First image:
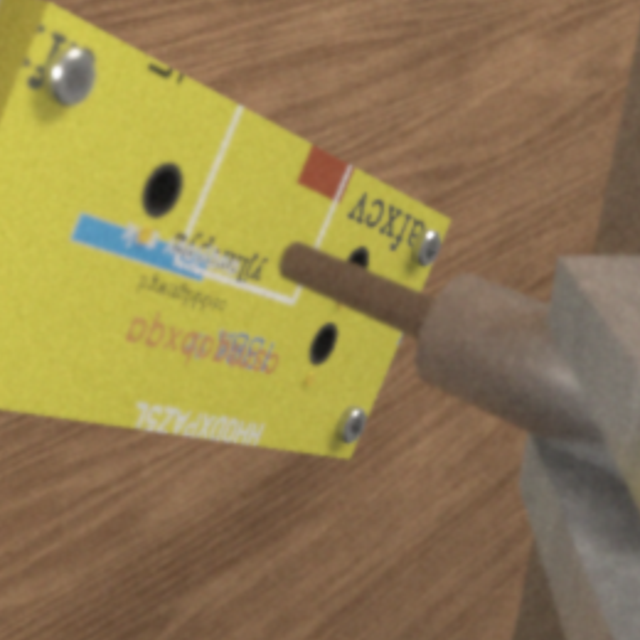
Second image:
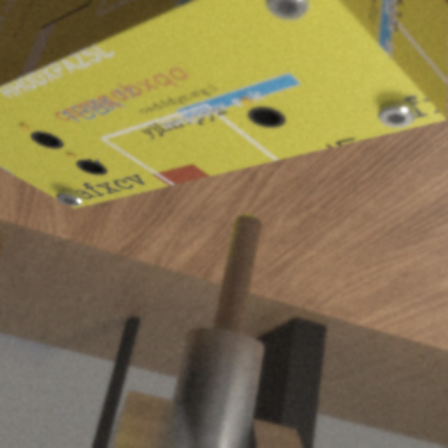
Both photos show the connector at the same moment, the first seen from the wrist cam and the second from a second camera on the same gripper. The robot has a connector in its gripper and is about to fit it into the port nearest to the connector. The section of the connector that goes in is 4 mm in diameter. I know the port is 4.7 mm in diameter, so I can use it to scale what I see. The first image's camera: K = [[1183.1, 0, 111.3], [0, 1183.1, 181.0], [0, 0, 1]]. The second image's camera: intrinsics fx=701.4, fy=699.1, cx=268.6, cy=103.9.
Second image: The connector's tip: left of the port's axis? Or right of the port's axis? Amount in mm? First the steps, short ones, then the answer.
Tip at (249, 217), port at (266, 117)
Gap along the axis ≈ 19.0 mm
Pushed straight in, it lands at (269, 111)
Its miss has a component of 1.5 px right
Scale that way ≈ 6.13 px/mm
Offset = 1.5 / 6.13 = 0.2 mm
So: 0.2 mm right

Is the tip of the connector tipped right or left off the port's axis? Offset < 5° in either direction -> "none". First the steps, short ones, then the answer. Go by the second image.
Tip at (249, 217)
20 mm back along its center line: (222, 355)
If it were straight, that would be at (222, 355)
The difference has a component of 0.0 px right
At about 7.6 px/mm, that's 0.0 / 7.6 = 0.0 mm
Its back end leans asin(0.0 / 20) = 0° that way
So: none

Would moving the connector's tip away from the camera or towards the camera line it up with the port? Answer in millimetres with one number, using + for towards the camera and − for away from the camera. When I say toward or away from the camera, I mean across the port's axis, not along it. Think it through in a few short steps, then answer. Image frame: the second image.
The second image: tip at (249, 217), port at (266, 117)
The first image: tip at (287, 258), port at (162, 190)
Let g be the gap along the axis, d the offset away from the second image's camera, and s the offset to the right in the second image
s ≈ 0.2 mm
In the second image it looks 15.1 mm out along the axis: 0.85 g + 0.53 d = 15.1
In the first image it looks 1.3 mm across the axis (down is positive): -0.73 d - 0.68 s = 1.3
Solving: g = 19.0 mm, d = -2.0 mm
So: -2.0

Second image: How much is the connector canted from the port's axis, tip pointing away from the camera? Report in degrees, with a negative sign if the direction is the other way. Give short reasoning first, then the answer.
If it were straight, the connector would be seen about 66° from end-on
It's seen about 66° from end-on
Its back end leans 66 - 66 = 0°
So: 0
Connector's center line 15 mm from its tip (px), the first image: (419, 316)
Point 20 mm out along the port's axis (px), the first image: (308, 252)
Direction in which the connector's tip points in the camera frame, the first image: [-0.69, -0.30, 0.66]
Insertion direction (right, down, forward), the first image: [-0.69, -0.30, 0.66]
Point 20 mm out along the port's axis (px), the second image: (245, 228)
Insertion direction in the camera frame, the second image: [0.16, -0.82, 0.55]
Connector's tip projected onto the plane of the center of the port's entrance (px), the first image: (149, 197)
